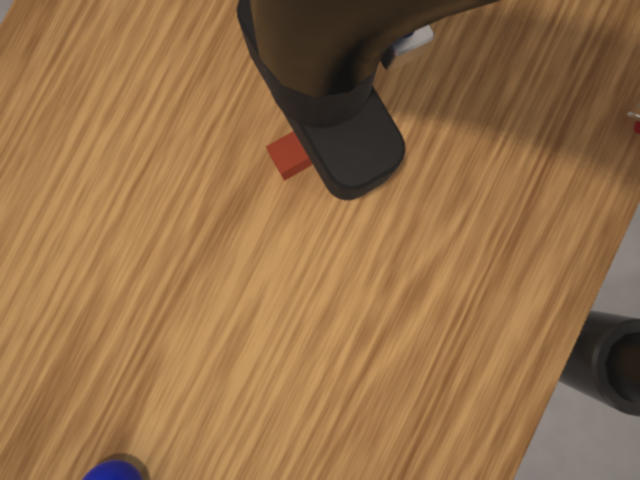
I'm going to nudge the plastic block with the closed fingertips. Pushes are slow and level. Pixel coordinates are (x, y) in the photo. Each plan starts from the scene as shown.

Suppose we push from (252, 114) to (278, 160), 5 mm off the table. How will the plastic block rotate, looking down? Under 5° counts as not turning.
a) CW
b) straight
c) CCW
c

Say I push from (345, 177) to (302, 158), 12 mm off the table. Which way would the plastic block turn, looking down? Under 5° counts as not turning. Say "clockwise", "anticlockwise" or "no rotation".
anticlockwise
